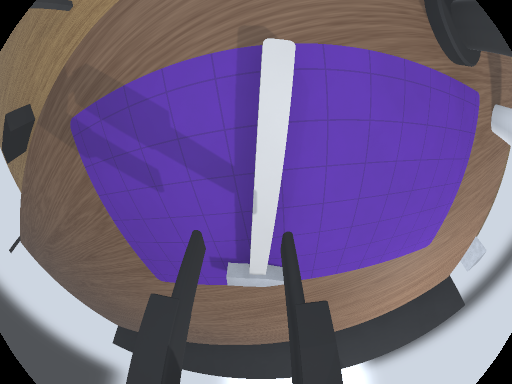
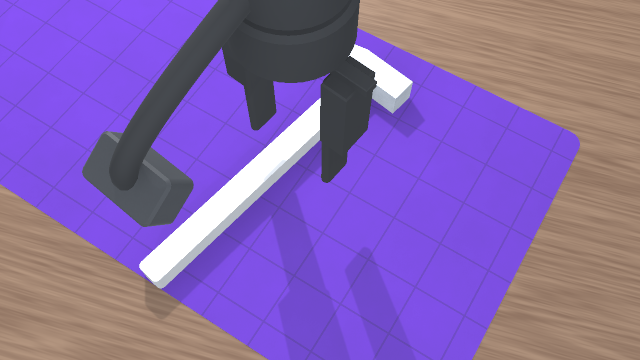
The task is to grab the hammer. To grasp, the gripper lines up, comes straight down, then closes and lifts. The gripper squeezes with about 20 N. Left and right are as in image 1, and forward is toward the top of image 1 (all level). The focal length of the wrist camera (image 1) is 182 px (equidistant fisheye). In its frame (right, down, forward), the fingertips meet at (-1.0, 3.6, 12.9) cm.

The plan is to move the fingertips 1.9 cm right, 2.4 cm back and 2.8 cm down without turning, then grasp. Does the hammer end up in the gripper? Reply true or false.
true
